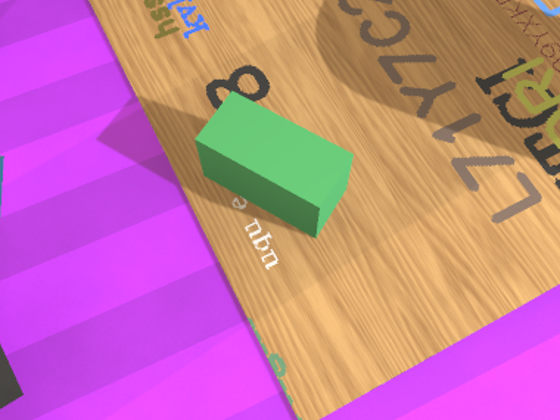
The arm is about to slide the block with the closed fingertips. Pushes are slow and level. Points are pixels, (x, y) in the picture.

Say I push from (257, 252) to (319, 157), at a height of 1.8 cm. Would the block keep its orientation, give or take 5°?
No
